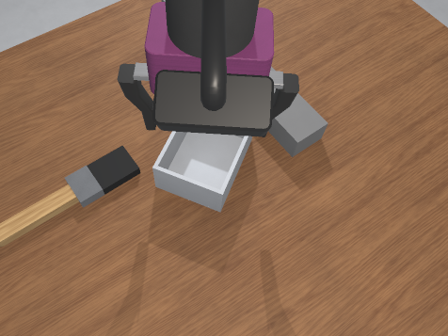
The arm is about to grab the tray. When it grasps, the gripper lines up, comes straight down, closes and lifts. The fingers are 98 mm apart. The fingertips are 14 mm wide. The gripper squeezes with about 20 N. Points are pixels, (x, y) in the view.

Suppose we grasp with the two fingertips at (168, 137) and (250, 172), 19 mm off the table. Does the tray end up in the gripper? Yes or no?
Yes
